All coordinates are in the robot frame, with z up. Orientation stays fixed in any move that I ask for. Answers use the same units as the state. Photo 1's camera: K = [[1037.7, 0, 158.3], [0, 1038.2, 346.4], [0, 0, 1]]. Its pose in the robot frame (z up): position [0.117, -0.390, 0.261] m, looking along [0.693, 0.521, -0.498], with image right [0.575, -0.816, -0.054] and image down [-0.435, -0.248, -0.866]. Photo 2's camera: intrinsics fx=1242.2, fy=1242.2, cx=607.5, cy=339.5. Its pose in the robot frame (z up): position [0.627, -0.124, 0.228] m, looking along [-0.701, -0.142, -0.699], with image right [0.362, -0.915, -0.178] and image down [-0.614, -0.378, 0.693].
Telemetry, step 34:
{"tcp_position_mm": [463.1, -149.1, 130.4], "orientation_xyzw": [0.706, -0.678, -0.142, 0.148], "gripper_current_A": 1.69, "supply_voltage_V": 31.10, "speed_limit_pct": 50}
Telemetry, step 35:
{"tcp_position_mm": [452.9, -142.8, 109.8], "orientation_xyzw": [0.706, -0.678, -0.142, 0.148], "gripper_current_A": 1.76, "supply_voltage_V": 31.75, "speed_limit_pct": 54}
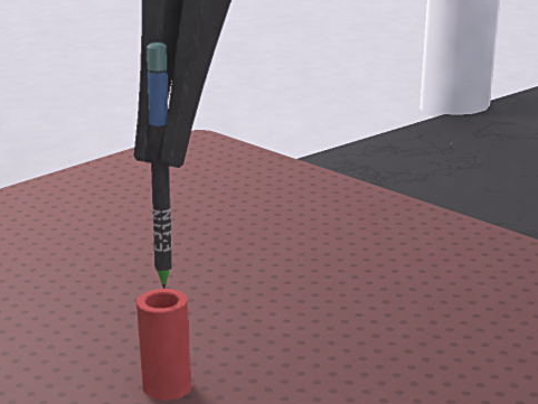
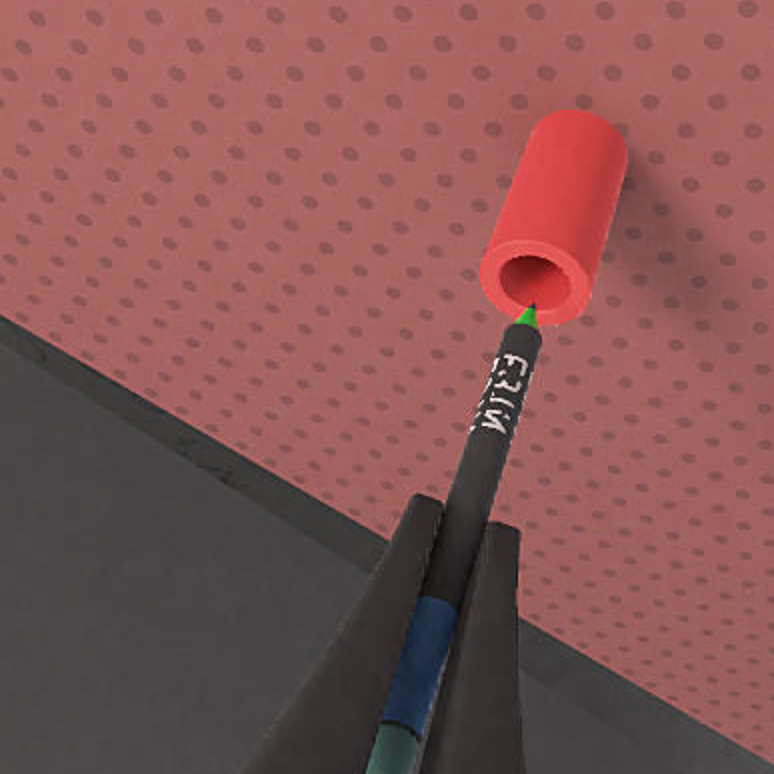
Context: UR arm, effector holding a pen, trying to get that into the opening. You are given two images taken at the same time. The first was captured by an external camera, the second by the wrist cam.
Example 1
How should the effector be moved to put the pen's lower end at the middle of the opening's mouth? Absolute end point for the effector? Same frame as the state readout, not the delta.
[452.2, -141.8, 103.9]
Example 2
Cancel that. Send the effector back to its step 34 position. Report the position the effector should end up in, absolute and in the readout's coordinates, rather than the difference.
[463.1, -149.1, 130.4]
